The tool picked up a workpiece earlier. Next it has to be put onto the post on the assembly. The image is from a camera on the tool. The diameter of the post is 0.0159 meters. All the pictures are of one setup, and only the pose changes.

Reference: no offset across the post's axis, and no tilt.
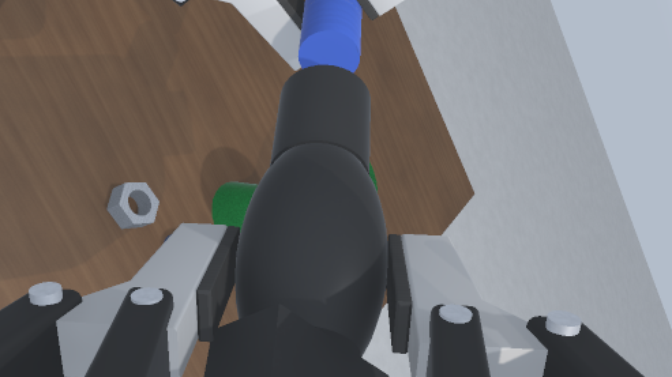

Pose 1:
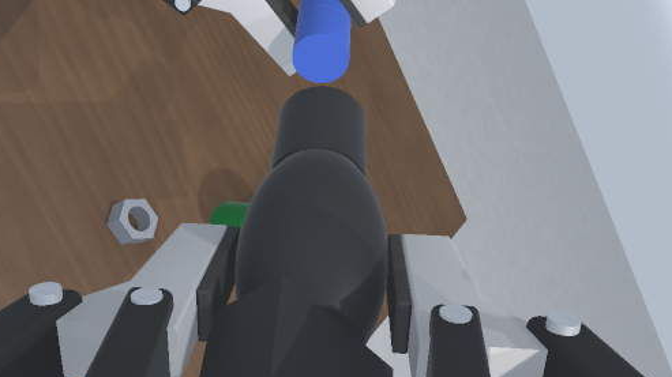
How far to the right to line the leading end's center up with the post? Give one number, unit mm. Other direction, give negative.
-2
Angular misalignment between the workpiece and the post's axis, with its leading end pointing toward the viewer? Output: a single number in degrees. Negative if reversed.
-6
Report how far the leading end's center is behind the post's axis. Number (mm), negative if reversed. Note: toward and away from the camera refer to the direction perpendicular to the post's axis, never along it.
0
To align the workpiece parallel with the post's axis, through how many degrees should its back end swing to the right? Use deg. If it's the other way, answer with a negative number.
0
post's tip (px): [320, 59]
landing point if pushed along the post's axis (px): [327, 59]

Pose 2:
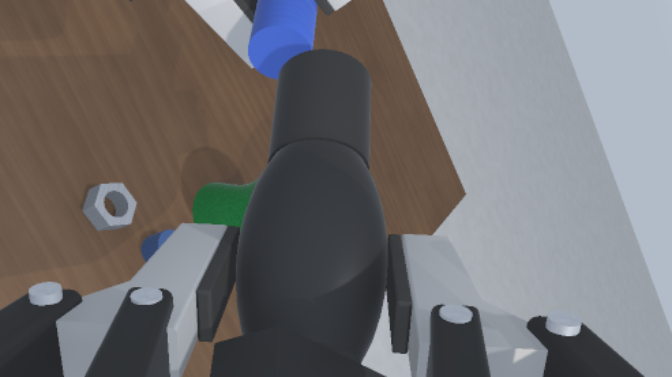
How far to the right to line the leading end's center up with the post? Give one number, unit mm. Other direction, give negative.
-11
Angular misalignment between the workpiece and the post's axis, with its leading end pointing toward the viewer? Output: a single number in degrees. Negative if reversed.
+7
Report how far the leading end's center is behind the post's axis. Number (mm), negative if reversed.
-2
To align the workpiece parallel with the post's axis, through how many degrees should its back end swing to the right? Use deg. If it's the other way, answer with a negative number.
-1
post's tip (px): [279, 53]
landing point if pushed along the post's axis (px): [326, 53]

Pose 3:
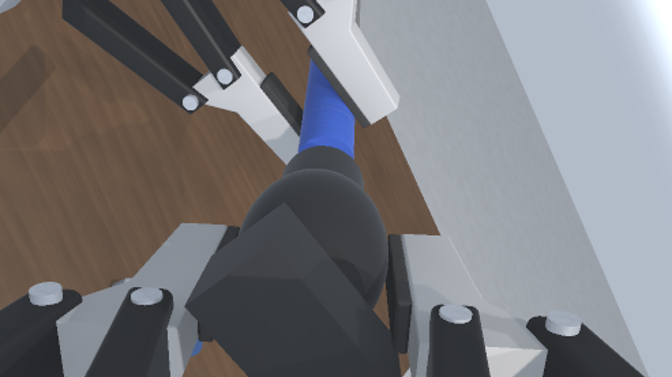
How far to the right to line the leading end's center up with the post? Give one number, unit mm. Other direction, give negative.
0
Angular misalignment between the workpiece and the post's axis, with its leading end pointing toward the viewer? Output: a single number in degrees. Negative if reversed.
-23
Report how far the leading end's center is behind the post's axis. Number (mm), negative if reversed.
-2
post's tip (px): [325, 160]
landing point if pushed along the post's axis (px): [325, 155]
